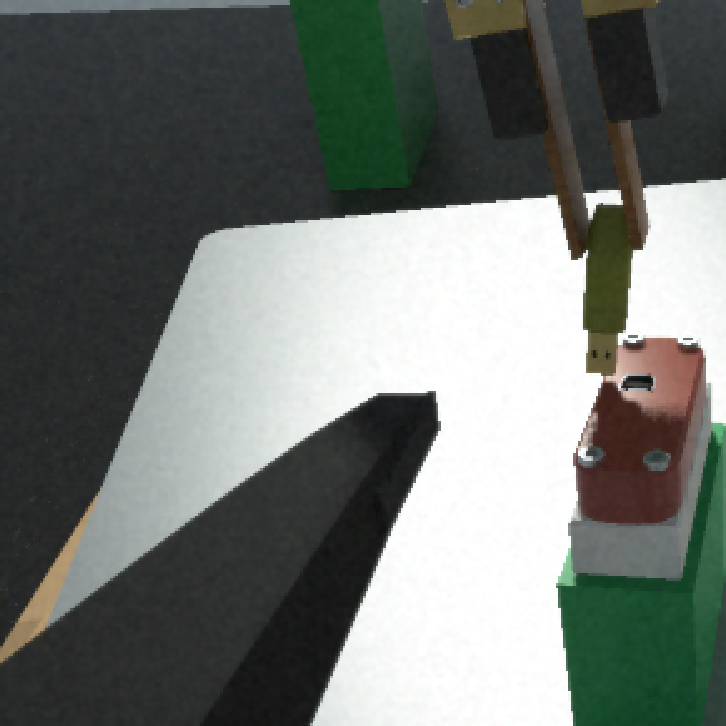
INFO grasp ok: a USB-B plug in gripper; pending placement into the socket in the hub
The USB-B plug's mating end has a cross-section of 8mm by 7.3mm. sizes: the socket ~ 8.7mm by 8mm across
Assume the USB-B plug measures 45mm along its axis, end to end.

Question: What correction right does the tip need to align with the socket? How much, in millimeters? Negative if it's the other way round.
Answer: 10
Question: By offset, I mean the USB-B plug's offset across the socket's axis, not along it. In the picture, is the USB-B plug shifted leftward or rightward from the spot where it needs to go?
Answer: It's shifted leftward.
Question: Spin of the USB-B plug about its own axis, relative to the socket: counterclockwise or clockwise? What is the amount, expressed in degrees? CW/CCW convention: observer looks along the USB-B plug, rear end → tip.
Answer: Unclear from this view: probably between 1.0° counterclockwise and 40.0° counterclockwise. A closer look or another angle would help.
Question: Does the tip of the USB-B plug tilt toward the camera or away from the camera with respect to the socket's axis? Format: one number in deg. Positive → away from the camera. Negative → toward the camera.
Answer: -14.3
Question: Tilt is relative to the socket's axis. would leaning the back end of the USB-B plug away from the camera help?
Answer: no
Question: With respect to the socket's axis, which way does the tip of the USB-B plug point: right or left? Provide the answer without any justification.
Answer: Left
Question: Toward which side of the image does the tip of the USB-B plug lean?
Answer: Left
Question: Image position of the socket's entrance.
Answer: [638, 381]
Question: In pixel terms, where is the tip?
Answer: [601, 371]
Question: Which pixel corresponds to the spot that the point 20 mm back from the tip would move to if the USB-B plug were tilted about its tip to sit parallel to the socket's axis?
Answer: [595, 306]
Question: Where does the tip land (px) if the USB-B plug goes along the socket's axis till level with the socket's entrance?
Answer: [601, 381]
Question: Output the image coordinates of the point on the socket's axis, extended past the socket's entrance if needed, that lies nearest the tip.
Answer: [637, 371]
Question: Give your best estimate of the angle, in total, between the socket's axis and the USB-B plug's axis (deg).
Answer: 16.5
